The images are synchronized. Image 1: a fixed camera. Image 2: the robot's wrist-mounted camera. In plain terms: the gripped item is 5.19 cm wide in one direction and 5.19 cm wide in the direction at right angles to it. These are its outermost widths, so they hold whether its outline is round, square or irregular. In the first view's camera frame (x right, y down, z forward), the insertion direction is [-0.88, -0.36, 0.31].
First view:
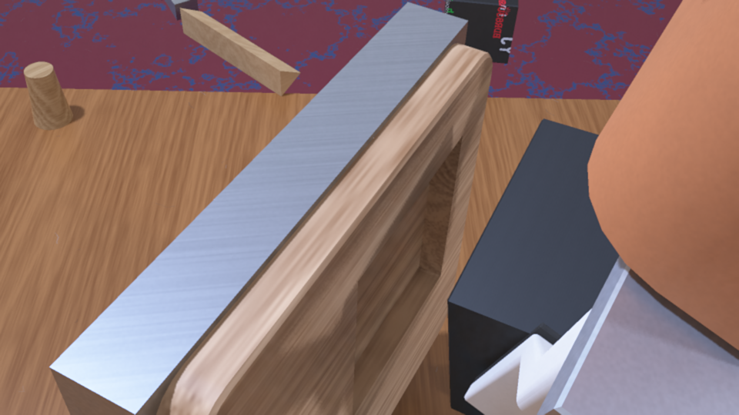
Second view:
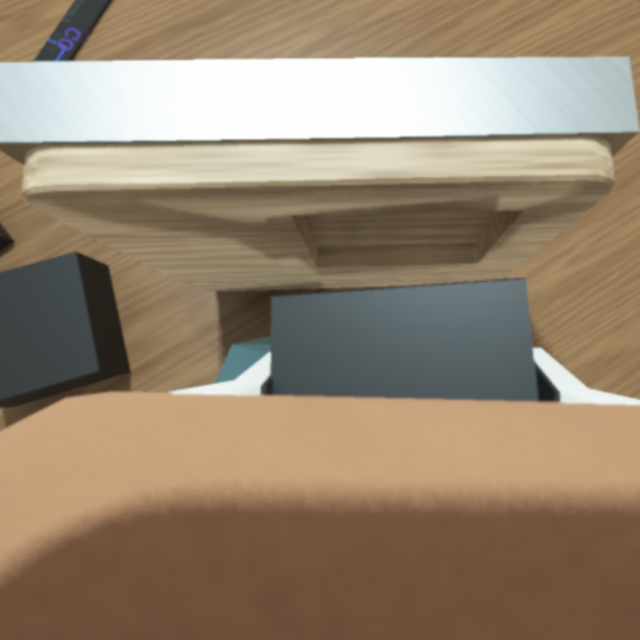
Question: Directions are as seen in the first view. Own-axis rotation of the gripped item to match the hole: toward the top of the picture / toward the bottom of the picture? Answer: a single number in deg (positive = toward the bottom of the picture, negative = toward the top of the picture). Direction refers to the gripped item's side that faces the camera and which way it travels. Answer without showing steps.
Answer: -11
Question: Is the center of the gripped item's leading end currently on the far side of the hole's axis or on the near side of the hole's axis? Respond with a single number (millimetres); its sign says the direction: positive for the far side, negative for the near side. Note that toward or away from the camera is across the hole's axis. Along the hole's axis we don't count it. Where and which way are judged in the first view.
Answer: -13
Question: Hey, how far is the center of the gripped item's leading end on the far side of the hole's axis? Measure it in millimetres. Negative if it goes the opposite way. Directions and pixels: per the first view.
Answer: -13
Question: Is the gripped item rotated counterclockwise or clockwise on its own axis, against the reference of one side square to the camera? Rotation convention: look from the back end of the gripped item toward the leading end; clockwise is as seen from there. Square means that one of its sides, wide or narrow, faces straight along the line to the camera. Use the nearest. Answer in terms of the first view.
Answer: clockwise
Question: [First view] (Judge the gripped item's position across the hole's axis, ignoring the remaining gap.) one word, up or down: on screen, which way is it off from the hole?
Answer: up
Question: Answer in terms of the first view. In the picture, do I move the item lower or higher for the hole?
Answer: Move it lower in the picture.
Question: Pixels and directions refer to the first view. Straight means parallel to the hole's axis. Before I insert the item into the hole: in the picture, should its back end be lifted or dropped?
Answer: Dropped
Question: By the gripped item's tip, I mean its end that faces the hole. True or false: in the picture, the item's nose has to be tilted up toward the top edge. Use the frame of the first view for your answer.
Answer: True
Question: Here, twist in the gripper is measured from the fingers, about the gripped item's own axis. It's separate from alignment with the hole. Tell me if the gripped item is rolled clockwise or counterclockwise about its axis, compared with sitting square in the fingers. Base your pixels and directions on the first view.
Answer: counterclockwise
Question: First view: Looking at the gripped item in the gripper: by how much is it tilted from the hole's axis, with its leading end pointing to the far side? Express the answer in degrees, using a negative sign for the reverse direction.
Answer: 2
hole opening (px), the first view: [406, 278]
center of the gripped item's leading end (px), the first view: [493, 268]
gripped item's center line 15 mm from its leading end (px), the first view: [555, 291]
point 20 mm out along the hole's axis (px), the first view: [478, 308]
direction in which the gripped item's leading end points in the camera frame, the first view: [-0.88, -0.32, 0.34]
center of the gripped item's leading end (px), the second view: [409, 309]
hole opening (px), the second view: [402, 243]
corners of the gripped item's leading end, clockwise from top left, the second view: [271, 295], [525, 276], [507, 319], [335, 329]
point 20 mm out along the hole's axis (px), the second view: [405, 311]
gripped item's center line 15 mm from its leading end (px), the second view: [412, 369]
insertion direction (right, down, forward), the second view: [-0.04, -0.98, 0.19]
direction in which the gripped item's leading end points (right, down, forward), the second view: [-0.04, -0.97, 0.24]
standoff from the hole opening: 22 mm
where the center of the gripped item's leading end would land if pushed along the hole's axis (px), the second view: [405, 227]
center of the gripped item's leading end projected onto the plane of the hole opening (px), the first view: [411, 235]
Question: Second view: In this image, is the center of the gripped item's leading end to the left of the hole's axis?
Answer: no
